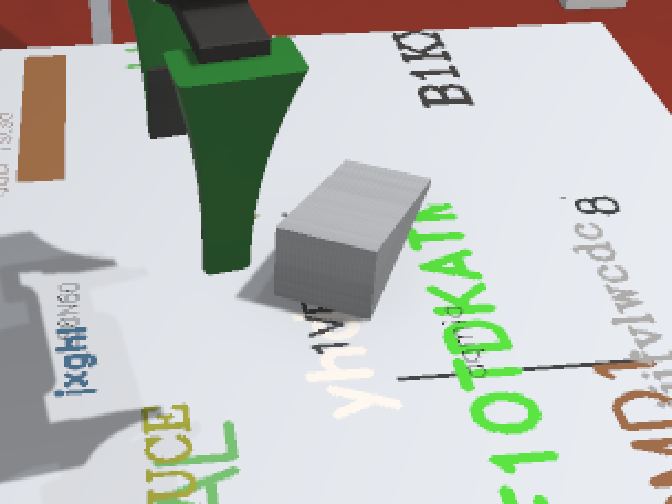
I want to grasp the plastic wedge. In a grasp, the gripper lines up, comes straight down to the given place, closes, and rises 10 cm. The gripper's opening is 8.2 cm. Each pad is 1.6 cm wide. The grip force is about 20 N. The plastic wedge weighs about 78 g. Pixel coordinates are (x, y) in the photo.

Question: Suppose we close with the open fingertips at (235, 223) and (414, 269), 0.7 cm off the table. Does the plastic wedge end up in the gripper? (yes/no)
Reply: yes
